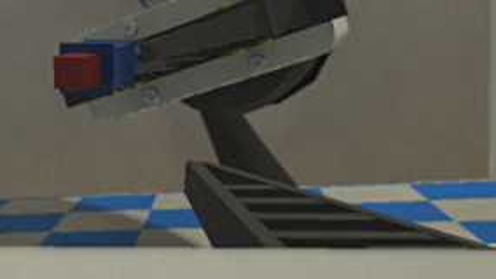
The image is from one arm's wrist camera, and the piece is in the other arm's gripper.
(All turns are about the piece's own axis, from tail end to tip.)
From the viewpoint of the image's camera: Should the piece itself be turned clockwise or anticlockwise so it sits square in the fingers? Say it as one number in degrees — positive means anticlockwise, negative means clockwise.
20

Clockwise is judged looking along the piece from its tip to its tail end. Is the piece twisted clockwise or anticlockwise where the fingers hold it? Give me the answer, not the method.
clockwise

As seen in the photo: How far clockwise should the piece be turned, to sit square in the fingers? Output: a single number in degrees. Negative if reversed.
-20

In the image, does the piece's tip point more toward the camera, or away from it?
toward
